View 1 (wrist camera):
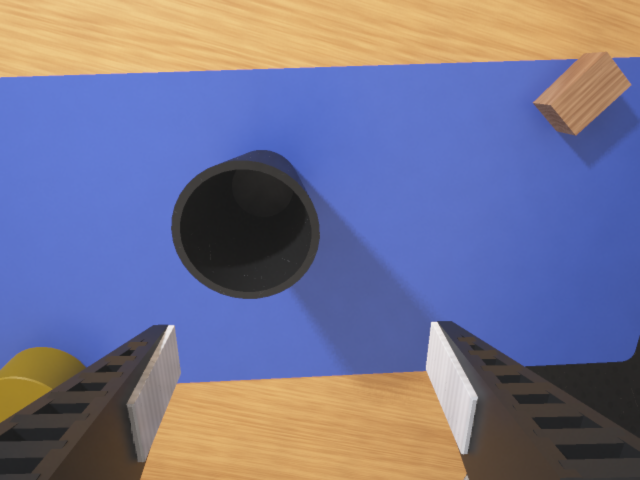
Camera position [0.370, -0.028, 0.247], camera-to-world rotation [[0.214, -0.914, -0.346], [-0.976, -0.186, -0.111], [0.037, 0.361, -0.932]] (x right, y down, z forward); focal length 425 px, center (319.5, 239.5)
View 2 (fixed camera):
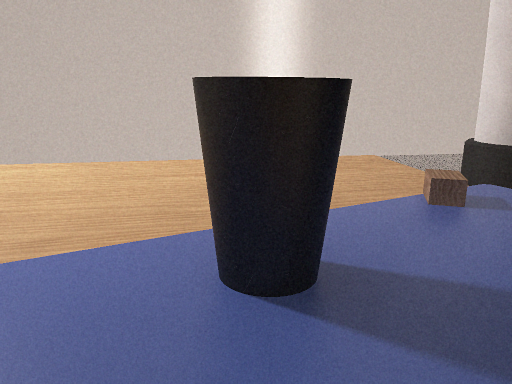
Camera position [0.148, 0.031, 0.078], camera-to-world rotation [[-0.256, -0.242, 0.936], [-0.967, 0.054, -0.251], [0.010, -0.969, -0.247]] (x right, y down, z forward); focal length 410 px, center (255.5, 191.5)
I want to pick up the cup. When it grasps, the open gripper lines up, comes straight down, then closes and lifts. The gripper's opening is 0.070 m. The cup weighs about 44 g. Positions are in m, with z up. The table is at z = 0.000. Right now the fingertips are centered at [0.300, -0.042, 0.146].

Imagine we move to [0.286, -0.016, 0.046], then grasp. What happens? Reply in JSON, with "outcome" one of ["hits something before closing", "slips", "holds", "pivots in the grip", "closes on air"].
{"outcome": "holds"}

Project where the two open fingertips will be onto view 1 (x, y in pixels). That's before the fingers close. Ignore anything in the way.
[176, 243] and [315, 242]

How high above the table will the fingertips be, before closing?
0.046 m
